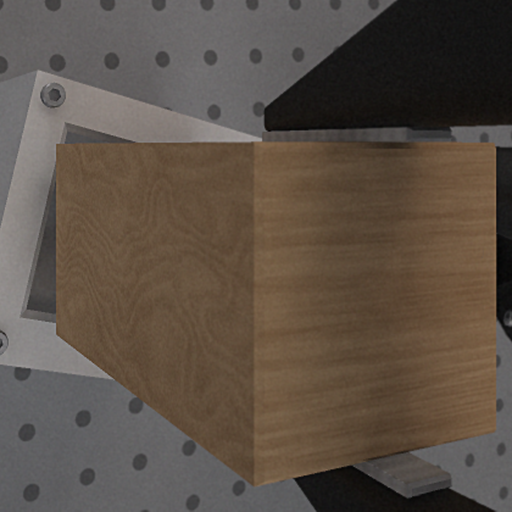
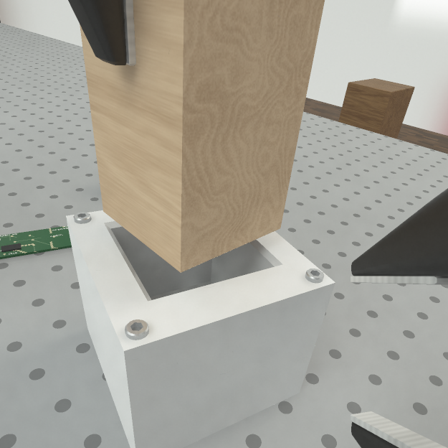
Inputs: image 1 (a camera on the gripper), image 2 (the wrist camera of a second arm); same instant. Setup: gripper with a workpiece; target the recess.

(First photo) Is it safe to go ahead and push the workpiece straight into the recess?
Not yet. Turn the workpiece 13.9 degrees clockwise, as seen from its tail end. Shift the workpiece 0.16 cm toward the bottom of the picture and 0.17 cm further from the camera. Then push it straight in.
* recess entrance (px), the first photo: (129, 237)
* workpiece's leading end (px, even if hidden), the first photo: (138, 233)
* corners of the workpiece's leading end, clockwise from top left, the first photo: (58, 147), (212, 147), (212, 312), (58, 329)
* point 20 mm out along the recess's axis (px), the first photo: (165, 248)
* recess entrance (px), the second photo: (189, 242)
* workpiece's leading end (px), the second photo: (192, 222)
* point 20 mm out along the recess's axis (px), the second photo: (191, 195)
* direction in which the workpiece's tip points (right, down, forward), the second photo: [-0.09, 0.80, 0.60]
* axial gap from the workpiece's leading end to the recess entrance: 0.80 cm
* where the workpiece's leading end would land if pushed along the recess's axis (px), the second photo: (192, 239)
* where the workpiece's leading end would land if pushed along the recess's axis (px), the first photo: (125, 230)
